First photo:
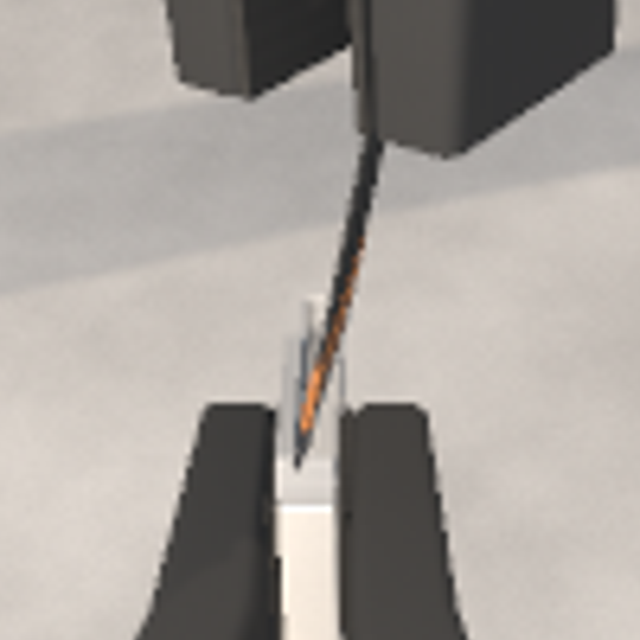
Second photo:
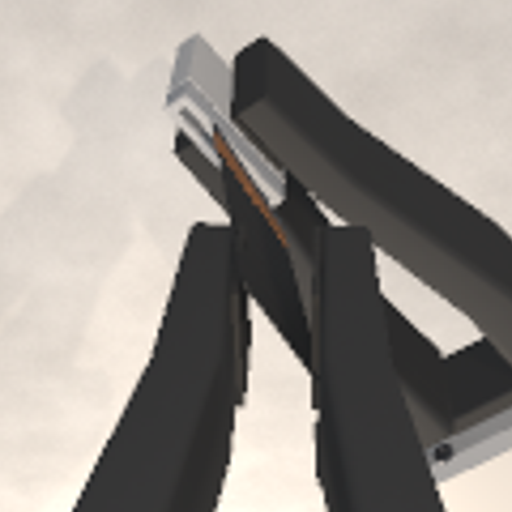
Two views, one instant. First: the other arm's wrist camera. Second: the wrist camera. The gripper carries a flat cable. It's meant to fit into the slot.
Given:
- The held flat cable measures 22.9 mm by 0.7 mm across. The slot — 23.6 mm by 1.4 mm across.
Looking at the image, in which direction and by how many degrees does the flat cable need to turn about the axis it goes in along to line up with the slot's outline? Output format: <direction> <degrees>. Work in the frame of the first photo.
counterclockwise 8.4
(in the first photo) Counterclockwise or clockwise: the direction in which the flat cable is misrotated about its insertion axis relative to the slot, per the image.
clockwise
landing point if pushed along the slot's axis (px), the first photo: (321, 397)
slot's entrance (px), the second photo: (225, 156)
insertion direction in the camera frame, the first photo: [0.00, 0.88, 0.47]
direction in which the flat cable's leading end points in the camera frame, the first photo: [-0.19, 0.87, 0.46]
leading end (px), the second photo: (247, 174)
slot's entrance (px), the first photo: (311, 365)
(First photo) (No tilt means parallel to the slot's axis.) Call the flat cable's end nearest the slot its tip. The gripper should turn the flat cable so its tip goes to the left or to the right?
So the tip goes to the right.
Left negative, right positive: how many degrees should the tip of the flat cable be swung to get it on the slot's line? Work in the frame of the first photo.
11.2°
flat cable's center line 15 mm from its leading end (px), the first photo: (352, 244)
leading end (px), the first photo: (321, 391)
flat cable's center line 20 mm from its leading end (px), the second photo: (260, 232)
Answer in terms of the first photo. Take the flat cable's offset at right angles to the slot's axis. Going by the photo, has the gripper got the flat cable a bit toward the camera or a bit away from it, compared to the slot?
A bit toward the camera, 5.0 mm.
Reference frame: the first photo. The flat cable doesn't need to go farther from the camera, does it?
Yes, it does.
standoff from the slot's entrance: 0.6 mm
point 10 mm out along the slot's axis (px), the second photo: (221, 190)
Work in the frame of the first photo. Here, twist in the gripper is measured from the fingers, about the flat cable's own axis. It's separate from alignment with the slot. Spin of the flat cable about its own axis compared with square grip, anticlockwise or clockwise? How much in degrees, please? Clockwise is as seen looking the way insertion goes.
29.0° anticlockwise
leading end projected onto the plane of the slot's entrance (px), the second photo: (247, 172)
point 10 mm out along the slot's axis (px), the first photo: (308, 269)
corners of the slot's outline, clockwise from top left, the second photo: (178, 111), (184, 107), (269, 198), (263, 202)
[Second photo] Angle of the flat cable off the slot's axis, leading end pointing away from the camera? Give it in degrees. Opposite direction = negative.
7.9
